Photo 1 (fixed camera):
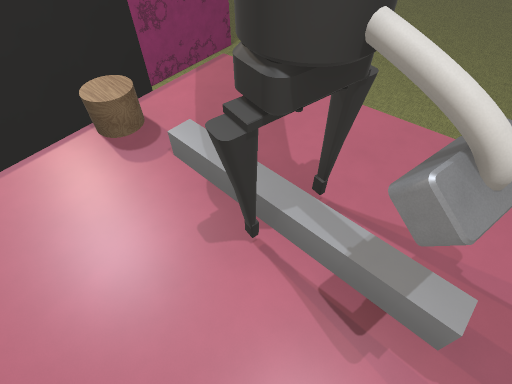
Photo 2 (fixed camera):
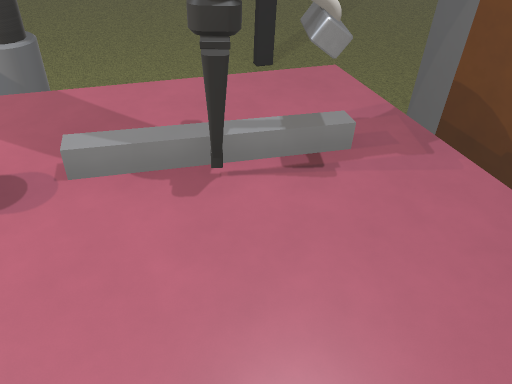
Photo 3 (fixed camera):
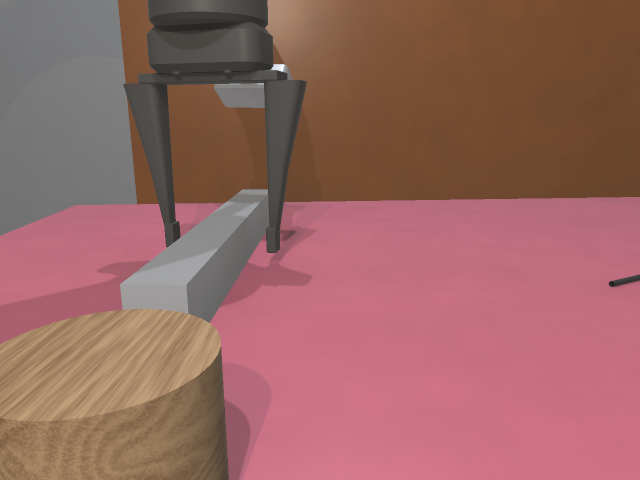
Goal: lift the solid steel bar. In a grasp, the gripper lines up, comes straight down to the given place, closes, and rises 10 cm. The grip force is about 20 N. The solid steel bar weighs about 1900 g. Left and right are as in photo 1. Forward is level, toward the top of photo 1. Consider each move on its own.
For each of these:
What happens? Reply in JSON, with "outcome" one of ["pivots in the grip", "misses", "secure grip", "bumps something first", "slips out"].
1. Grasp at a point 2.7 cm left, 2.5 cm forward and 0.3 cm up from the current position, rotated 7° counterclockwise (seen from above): {"outcome": "pivots in the grip"}
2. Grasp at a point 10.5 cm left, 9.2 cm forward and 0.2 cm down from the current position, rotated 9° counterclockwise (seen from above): {"outcome": "pivots in the grip"}
